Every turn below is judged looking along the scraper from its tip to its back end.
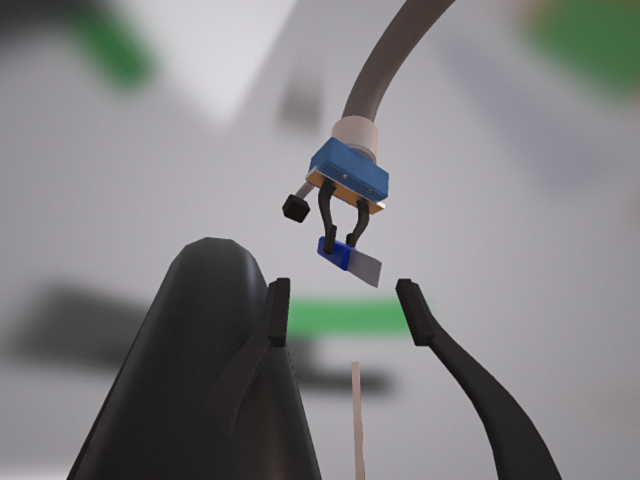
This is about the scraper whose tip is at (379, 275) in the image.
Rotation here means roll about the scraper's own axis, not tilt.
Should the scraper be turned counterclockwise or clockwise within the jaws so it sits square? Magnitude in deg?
16° clockwise
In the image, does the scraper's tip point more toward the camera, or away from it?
toward
